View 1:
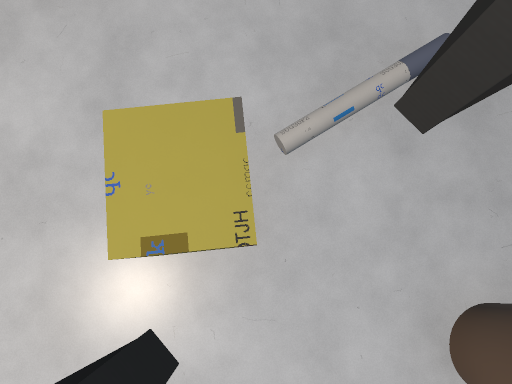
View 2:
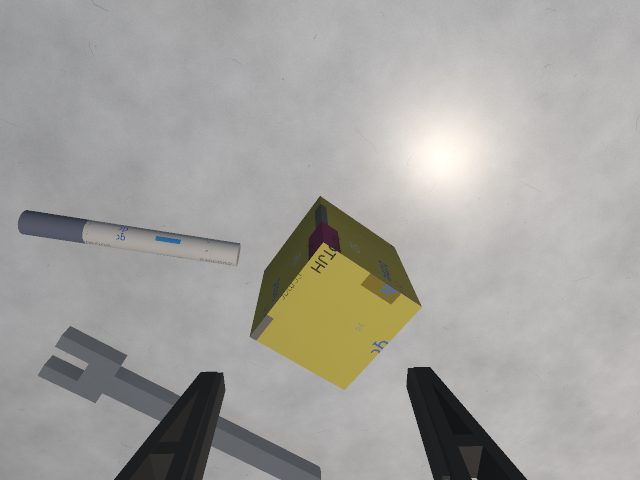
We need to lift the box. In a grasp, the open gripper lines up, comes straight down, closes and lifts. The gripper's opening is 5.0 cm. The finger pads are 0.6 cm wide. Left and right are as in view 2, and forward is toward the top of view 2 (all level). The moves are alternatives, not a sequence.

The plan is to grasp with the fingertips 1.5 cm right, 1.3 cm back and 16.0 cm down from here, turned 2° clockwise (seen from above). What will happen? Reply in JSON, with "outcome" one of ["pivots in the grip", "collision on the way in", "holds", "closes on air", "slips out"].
{"outcome": "slips out"}

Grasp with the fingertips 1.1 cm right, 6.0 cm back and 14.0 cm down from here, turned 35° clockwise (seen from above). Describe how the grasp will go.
A finger hits the box on the way in.

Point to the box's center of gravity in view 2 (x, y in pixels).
[331, 286]

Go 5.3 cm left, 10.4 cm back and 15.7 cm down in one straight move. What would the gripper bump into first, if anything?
The box

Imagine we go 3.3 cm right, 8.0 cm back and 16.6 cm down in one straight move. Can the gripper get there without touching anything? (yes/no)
no
